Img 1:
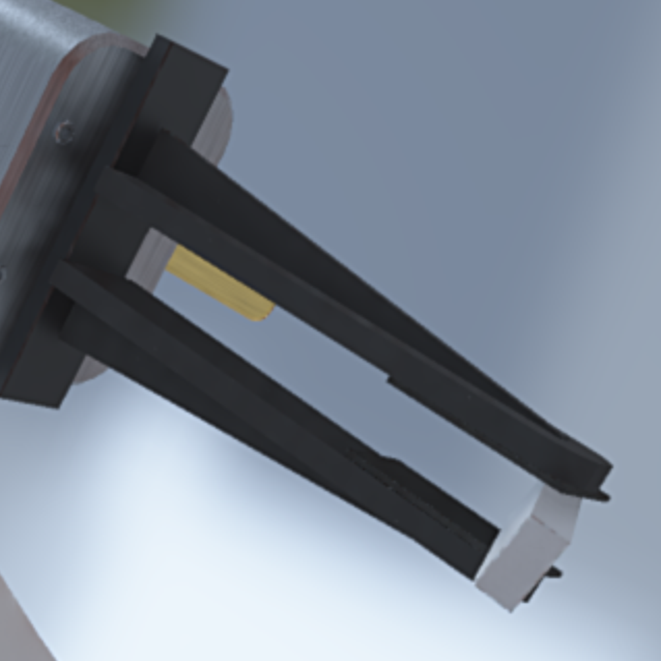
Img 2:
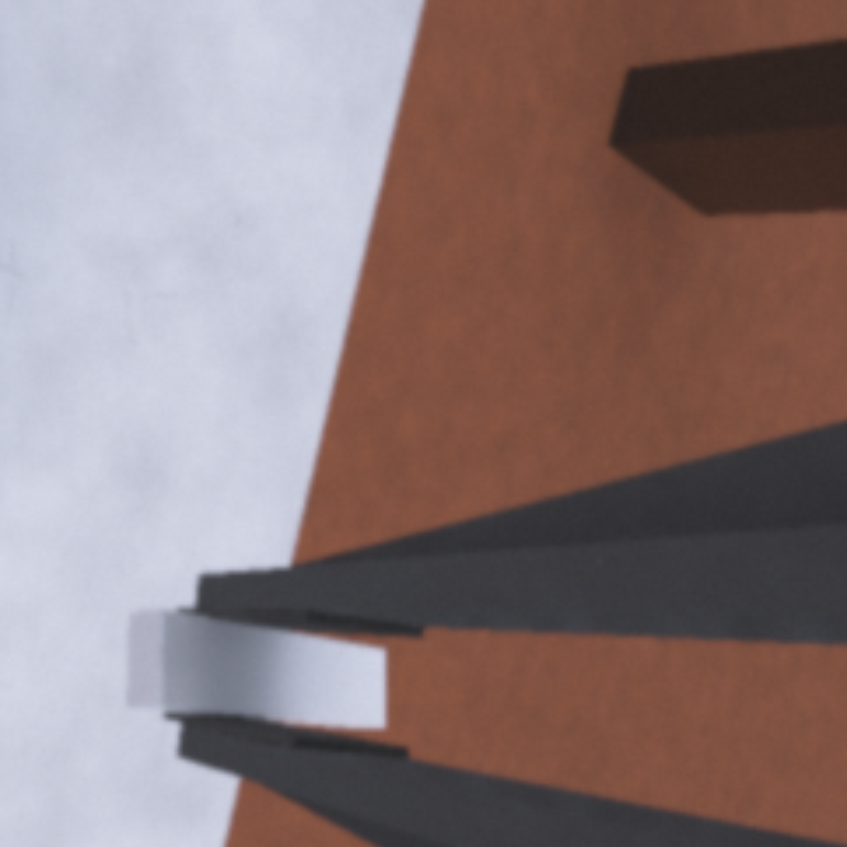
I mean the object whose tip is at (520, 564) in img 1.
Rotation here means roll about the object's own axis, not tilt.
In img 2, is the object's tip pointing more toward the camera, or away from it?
Away
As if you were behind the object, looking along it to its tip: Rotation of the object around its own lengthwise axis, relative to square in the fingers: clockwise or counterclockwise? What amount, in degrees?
Counterclockwise, 7.5°
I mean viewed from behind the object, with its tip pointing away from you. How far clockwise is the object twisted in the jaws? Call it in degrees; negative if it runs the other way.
-7.5
